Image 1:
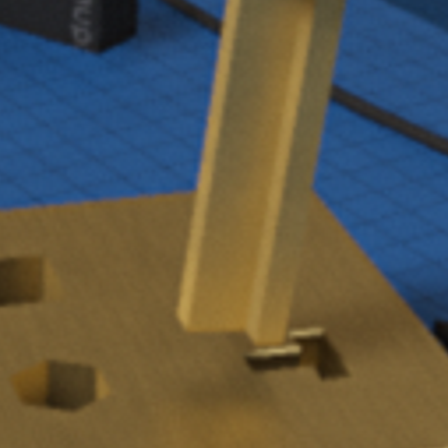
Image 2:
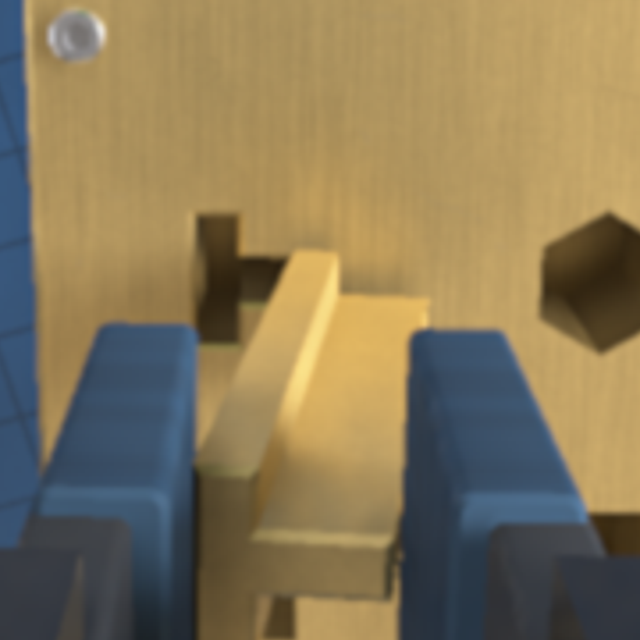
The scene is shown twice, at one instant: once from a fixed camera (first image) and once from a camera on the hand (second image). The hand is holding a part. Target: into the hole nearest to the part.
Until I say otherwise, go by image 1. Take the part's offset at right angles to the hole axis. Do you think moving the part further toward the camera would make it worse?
Yes

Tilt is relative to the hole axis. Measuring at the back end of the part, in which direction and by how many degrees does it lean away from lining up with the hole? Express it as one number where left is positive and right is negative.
-6°

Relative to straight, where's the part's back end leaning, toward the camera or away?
It's leaning away from the camera.

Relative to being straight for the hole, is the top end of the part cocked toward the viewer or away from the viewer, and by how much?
Away from the viewer, 2°

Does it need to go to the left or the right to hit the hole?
right
